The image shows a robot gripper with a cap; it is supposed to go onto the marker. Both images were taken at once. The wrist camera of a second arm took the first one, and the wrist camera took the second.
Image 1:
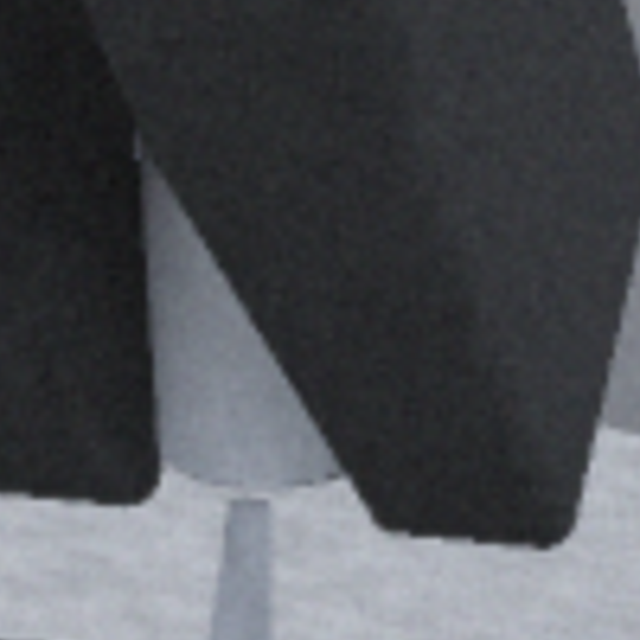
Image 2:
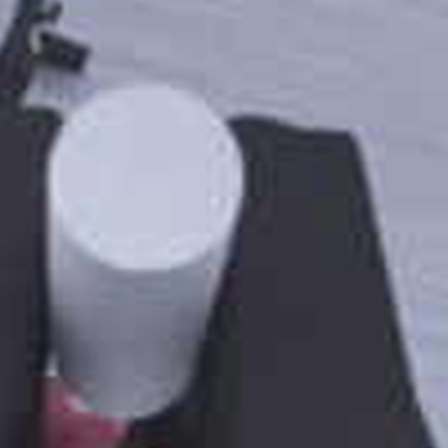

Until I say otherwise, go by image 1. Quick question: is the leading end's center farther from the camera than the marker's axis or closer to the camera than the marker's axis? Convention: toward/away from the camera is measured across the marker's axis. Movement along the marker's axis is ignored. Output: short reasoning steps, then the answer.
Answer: Image 1: leading end at (274, 450), marker at (250, 503)
Image 2: leading end at (124, 346), marker at (104, 350)
Let g be the gap along the axis, d the offset away from image 1's camera, and s the offset to the right in image 1
s ≈ 0.8 mm
In image 1 it looks 2.2 mm out along the axis: 0.97 g + 0.26 d = 2.2
In image 2 it looks 0.6 mm out along the axis: 0.35 g + 0.79 d + 0.5 s = 0.6
Solving: g = 2.5 mm, d = -0.9 mm
So: Closer
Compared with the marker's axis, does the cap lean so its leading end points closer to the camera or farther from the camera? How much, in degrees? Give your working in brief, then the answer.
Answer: If it were straight, the cap would be seen about 76° from end-on
It's seen about 69° from end-on
Its rear end leans 76 - 69 = 7° closer to the camera, so its leading end points farther from the camera
So: Farther, 7°
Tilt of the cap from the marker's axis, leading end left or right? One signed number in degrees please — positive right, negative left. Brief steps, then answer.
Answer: Leading end at (274, 450)
10 mm back along its center line: (261, 216)
If it were straight, that would be at (292, 210)
The difference has a component of 29.9 px left
At about 25.0 px/mm, that's 29.9 / 25.0 = 1.2 mm
Its rear end leans asin(1.2 / 10) = 7° that way, so its leading end points right
So: 7
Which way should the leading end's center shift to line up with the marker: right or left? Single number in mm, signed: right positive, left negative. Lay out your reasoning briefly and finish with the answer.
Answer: Leading end at (274, 450), marker at (250, 503)
Gap along the axis ≈ 2.6 mm
Pushed straight on, it lands at (269, 510)
Its miss has a component of 19.2 px right
Scale that way ≈ 24.24 px/mm
Offset = 19.2 / 24.24 = 0.8 mm
So: -0.8
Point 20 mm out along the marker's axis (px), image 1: (286, 20)
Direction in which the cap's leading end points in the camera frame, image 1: [0.02, 0.90, 0.43]
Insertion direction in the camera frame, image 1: [-0.10, 0.94, 0.32]
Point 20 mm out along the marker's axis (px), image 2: (140, 235)
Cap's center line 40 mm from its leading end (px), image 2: (144, 186)
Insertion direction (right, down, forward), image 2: [-0.22, 0.41, 0.89]
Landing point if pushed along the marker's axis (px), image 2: (119, 359)
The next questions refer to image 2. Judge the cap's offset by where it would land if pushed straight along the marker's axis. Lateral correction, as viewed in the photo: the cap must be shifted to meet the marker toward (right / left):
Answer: Left
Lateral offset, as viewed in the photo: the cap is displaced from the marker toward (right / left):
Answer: Right
